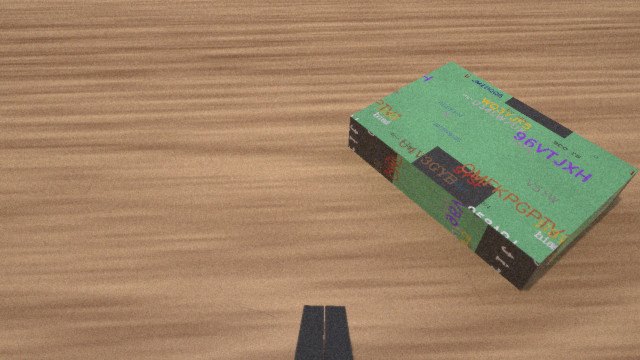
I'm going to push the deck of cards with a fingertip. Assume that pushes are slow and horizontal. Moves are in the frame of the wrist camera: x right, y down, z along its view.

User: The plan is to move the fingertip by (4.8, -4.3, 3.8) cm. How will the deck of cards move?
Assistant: It slides along with almost no turn.
